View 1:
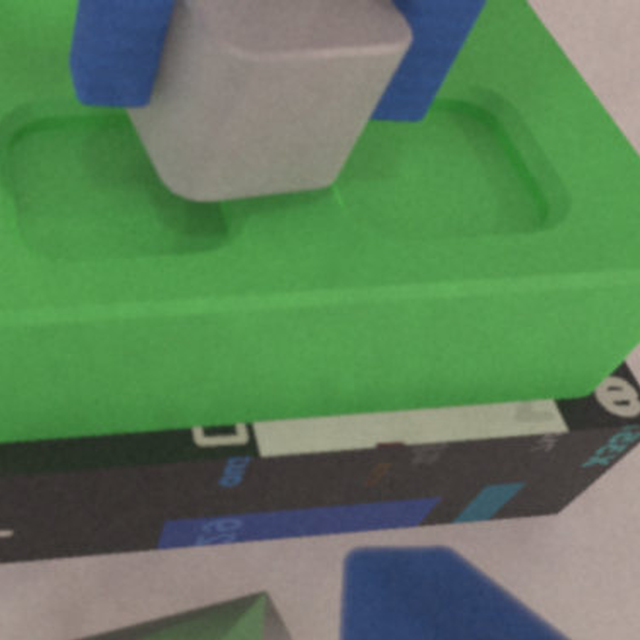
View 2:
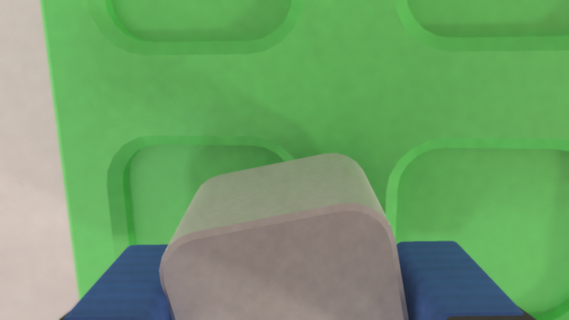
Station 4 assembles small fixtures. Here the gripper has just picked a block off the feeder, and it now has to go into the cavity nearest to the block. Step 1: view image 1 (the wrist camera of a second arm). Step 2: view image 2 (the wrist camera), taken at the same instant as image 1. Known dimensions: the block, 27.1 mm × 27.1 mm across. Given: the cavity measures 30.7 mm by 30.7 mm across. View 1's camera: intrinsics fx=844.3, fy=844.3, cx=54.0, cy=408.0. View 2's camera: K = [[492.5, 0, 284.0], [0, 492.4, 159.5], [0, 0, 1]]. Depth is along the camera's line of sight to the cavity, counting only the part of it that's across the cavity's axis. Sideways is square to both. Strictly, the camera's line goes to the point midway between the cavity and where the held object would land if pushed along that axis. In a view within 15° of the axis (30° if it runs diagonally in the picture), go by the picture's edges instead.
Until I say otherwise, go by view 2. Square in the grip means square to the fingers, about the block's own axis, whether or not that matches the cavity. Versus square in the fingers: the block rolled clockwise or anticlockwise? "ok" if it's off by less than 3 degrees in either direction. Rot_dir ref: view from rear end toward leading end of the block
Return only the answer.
Anticlockwise
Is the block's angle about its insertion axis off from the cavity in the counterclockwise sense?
Yes.
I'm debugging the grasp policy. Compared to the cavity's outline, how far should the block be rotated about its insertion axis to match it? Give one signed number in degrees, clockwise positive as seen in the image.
11°
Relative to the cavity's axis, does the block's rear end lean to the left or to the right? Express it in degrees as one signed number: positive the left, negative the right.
-7
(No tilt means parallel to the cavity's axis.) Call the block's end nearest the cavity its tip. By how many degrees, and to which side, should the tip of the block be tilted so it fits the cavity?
7° to the right
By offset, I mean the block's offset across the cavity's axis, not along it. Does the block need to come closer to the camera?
No.
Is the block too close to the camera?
Yes.
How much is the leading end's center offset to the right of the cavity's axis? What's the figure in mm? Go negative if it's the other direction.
13.2
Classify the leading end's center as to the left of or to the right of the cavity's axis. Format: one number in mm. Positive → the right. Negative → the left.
13.2
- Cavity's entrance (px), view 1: [117, 170]
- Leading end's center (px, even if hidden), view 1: [225, 131]
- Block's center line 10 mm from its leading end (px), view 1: [248, 70]
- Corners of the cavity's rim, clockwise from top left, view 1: [5, 108], [200, 99], [244, 239], [21, 253]
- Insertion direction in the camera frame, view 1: [-0.02, 0.55, 0.83]
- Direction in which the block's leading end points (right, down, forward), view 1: [-0.14, 0.53, 0.83]
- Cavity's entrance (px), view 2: [206, 233]
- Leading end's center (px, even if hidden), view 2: [290, 242]
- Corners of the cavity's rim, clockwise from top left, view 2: [113, 146], [293, 148], [295, 317], [130, 308]
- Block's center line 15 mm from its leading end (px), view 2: [290, 292]
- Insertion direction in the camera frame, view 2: [0.12, -0.24, 0.96]
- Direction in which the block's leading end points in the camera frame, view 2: [0.01, -0.27, 0.96]
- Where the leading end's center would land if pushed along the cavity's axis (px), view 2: [293, 230]
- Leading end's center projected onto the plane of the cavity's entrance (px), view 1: [218, 159]
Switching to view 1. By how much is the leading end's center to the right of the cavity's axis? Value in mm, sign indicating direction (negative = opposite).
14.3
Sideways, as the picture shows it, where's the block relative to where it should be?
Too far right
